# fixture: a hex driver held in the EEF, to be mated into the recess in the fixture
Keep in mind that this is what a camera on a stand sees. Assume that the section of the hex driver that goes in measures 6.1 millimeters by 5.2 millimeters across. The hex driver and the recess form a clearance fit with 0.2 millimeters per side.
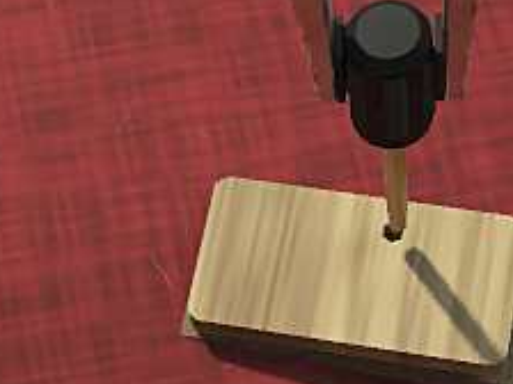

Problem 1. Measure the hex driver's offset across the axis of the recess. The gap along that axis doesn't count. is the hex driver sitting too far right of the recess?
yes
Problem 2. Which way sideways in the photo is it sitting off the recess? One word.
right
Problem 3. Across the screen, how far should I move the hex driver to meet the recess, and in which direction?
1.5 mm to the left
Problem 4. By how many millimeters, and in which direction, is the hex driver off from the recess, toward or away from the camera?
1.4 mm toward the camera
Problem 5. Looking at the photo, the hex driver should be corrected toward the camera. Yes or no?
No
